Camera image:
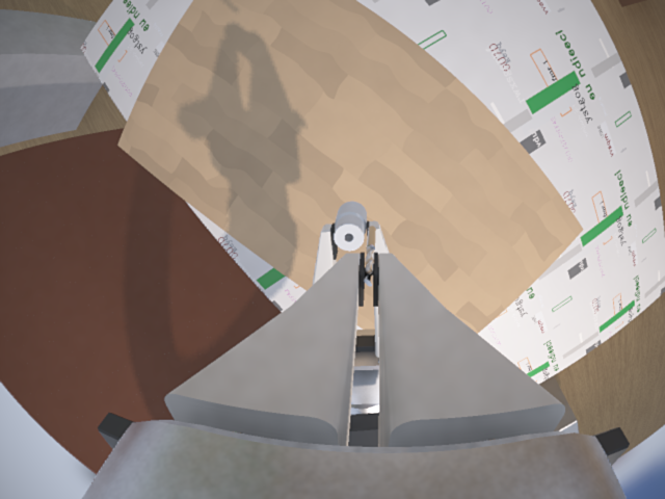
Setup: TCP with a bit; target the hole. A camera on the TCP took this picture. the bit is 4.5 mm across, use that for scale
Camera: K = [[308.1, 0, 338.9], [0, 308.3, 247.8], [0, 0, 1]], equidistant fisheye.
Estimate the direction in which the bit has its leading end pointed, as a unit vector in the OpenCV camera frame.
[0.12, -0.43, 0.89]

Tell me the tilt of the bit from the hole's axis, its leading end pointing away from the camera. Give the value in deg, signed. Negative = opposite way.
1.3

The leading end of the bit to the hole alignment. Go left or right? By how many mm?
left, 13.5 mm

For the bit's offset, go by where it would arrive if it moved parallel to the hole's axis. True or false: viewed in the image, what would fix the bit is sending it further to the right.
False

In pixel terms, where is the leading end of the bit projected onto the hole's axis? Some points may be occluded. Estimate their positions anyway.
[347, 245]

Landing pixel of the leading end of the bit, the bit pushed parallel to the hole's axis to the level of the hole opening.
[371, 222]

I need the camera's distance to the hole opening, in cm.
19.3 cm

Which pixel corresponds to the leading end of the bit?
[372, 229]

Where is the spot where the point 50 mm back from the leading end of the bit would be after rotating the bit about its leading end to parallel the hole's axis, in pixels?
[372, 275]

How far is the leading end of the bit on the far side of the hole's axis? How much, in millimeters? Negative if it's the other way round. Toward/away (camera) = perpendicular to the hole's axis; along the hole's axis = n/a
-11.5
